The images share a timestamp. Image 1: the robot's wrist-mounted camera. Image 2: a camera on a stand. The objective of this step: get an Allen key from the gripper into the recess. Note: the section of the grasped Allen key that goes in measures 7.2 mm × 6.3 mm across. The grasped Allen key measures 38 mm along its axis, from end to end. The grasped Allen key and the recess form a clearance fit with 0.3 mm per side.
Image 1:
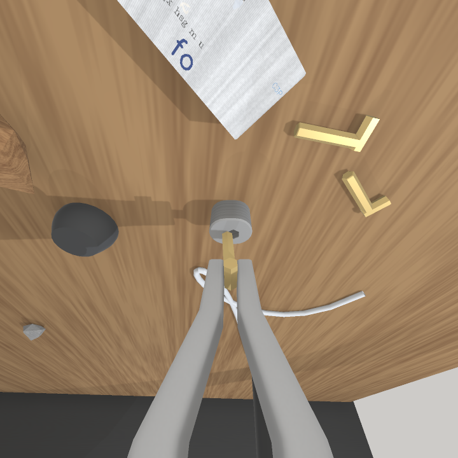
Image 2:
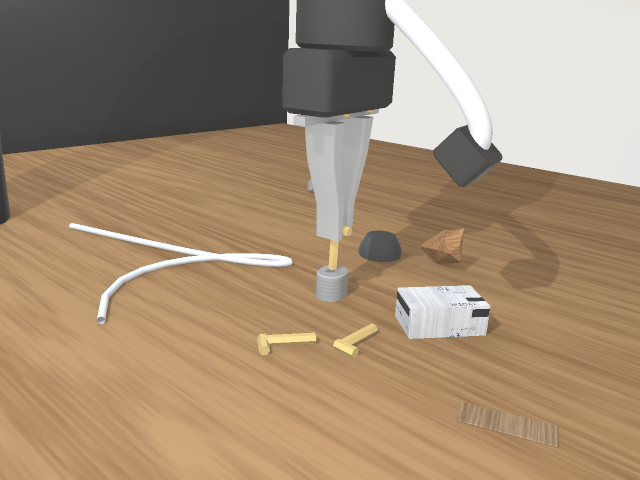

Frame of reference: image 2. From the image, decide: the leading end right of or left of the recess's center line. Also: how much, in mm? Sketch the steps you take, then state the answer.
Leading end at (332, 268), recess at (330, 270)
Gap along the axis ≈ 0.4 mm
Pushed straight in, it lands at (332, 269)
Its miss has a component of 2.2 px right
Scale that way ≈ 1.29 px/mm
Offset = 2.2 / 1.29 = 1.7 mm
=> 1.7 mm right
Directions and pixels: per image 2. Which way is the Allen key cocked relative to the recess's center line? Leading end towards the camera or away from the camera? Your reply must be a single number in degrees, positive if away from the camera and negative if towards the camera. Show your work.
If it were straight, the Allen key would be seen about 67° from end-on
It's seen about 63° from end-on
Its rear end leans 67 - 63 = 4° towards the camera, so its leading end points away from the camera
=> 4
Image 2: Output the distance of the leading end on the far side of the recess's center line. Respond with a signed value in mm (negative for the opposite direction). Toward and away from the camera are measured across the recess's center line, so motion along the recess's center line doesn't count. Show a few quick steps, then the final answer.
Image 2: leading end at (332, 268), recess at (330, 270)
Image 1: leading end at (227, 235), recess at (233, 234)
Let g be the gap along the axis, d the offset away from image 2's camera, and s the offset to the right in image 2
s ≈ 1.7 mm
In image 2 it looks 1.7 mm out along the axis: 0.92 g + 0.39 d = 1.7
In image 1 it looks -3.9 mm across the axis (right is positive): -0.87 d - 0.49 s = -3.9
Solving: g = 0.4 mm, d = 3.5 mm
=> 3.5
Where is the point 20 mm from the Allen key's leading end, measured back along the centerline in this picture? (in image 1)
(228, 258)
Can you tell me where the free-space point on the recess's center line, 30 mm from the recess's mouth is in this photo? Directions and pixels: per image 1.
(233, 273)
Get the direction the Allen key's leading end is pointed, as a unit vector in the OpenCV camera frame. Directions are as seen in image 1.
[-0.06, -0.62, 0.78]
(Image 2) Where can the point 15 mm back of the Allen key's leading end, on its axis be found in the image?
(333, 251)
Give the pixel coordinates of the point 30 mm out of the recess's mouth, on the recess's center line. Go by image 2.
(332, 234)
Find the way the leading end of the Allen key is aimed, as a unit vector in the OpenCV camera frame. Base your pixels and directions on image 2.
[-0.06, 0.91, 0.41]
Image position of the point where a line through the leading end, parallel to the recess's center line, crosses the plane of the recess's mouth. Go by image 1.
(227, 234)
